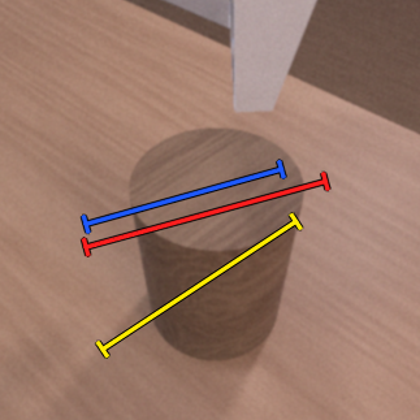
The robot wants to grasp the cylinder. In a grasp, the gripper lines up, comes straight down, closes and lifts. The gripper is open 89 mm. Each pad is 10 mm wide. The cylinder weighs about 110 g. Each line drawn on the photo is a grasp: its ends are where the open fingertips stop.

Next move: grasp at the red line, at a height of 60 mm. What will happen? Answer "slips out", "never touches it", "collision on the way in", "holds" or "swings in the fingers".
holds
